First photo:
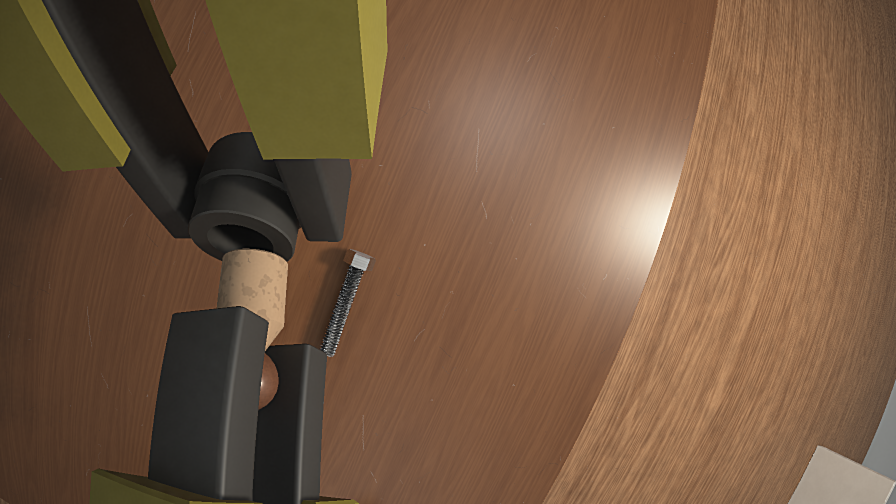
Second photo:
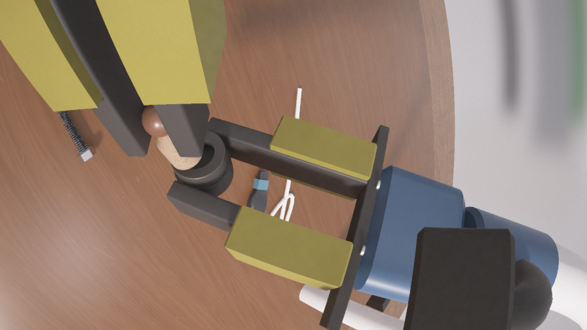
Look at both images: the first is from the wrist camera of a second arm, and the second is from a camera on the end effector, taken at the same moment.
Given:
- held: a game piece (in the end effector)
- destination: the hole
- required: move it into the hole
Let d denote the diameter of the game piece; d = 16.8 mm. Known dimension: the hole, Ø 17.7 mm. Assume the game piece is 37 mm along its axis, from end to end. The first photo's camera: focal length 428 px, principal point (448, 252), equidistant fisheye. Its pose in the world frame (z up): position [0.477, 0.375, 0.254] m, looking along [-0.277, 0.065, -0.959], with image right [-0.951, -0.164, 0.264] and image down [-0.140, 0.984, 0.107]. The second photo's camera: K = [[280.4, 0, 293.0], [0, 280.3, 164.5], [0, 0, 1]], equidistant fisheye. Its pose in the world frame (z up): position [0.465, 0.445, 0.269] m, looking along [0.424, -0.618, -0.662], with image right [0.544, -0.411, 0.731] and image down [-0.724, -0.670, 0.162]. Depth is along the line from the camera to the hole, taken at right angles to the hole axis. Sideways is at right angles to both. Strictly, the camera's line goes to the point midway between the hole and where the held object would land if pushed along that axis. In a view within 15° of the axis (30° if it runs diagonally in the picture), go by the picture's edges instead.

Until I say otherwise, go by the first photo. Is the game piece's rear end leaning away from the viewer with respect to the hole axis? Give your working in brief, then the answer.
If it were straight, the game piece would be seen about 65° from end-on
It's seen about 70° from end-on
Its rear end leans 70 - 65 = 5° away from the viewer, so its leading end points toward the viewer
Answer: yes
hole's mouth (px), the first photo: (240, 243)
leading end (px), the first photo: (255, 260)
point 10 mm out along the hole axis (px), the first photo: (231, 279)
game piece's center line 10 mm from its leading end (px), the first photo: (251, 299)
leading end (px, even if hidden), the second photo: (186, 154)
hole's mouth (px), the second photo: (196, 152)
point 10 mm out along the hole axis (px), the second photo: (192, 141)
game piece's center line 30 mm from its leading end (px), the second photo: (159, 116)
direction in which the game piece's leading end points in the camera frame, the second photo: [0.06, 0.46, 0.89]
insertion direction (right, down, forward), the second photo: [-0.07, 0.46, 0.88]
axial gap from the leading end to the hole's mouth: 3.4 mm
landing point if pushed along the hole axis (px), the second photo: (188, 158)
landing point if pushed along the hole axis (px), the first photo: (258, 248)
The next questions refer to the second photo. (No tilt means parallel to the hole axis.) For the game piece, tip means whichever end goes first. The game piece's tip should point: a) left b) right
a
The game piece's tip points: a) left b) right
b
